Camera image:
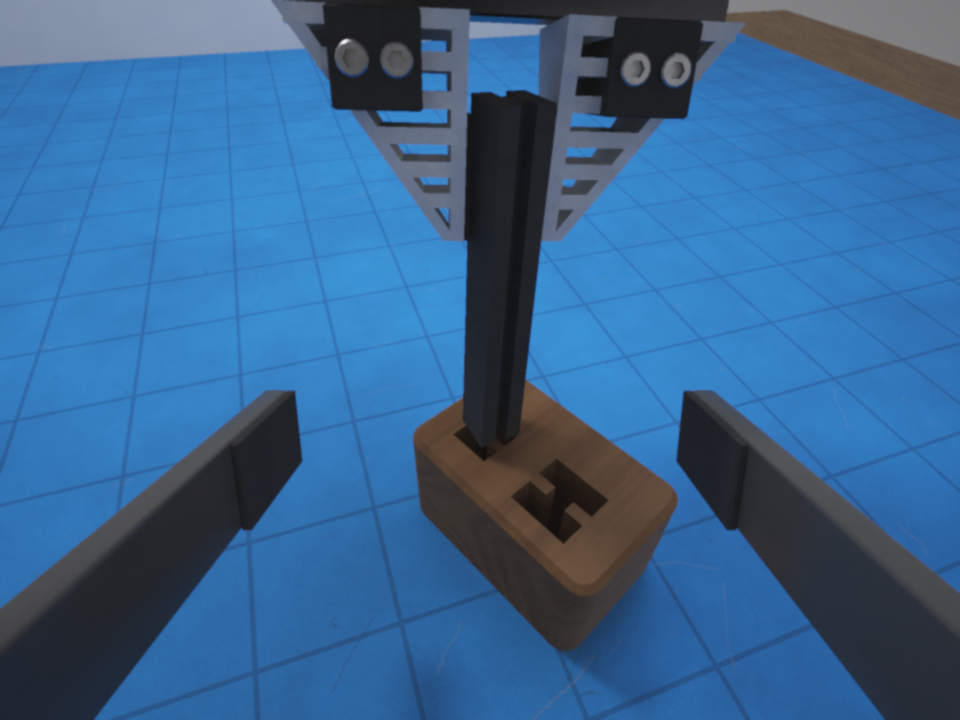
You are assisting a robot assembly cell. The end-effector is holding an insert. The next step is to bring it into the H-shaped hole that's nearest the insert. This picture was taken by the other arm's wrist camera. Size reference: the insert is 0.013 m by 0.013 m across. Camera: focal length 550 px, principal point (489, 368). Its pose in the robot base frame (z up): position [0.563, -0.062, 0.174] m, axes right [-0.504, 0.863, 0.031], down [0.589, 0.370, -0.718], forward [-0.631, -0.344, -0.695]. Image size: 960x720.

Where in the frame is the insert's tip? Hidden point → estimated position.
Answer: (490, 427)
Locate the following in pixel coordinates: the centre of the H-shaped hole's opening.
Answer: (485, 435)
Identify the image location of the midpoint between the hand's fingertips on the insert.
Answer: (500, 237)
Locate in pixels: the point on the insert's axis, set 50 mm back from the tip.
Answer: (500, 284)
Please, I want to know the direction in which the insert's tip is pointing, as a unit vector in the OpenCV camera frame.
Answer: [-0.05, 0.79, 0.61]
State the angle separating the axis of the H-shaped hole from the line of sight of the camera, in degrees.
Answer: 39°
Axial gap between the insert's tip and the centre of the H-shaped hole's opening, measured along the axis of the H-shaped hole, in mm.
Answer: 3 mm
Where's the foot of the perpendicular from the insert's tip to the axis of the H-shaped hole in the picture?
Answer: (485, 430)
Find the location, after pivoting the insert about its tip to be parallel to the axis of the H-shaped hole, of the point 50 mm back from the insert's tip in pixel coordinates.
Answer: (497, 296)
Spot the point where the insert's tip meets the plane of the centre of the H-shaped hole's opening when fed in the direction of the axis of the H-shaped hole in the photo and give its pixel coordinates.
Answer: (490, 432)
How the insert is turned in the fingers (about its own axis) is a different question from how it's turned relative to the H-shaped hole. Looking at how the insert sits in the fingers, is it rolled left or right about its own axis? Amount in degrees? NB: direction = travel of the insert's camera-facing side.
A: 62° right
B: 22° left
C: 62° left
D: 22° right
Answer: D
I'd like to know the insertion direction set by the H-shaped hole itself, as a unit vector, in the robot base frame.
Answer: [0.00, 0.00, -1.00]
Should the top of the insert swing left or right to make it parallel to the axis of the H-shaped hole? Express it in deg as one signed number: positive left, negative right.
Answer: 1
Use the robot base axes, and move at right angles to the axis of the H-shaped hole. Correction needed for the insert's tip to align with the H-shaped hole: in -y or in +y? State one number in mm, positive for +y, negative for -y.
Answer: -1
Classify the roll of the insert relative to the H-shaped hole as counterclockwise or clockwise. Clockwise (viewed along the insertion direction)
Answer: Clockwise
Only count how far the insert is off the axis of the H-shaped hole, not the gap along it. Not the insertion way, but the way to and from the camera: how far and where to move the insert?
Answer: 1 mm closer to the camera
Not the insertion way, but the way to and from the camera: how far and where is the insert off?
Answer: 1 mm too far from the camera
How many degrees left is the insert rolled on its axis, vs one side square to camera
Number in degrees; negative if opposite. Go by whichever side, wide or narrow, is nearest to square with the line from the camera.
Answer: -30
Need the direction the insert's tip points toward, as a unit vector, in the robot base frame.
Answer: [0.11, 0.04, -0.99]
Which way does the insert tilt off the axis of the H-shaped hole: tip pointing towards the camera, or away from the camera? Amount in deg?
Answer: Towards, 6°
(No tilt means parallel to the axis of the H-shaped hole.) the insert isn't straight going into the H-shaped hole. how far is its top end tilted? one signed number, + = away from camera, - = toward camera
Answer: +6°
